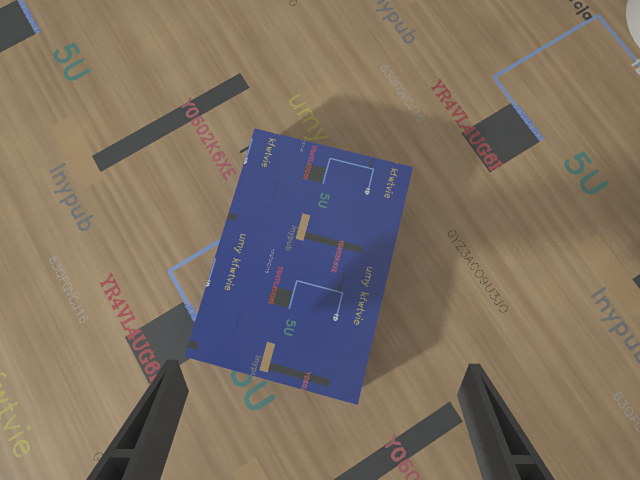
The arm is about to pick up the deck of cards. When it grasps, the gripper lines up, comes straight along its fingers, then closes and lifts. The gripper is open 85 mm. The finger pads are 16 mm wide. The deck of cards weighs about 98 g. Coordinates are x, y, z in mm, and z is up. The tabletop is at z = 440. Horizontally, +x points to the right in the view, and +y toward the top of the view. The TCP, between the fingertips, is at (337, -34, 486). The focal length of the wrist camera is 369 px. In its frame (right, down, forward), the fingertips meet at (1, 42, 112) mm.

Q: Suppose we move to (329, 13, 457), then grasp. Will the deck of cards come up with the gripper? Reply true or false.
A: true

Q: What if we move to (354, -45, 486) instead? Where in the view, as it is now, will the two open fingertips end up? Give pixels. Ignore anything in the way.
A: (238, 414) and (522, 418)

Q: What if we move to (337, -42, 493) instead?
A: (172, 408) and (474, 413)
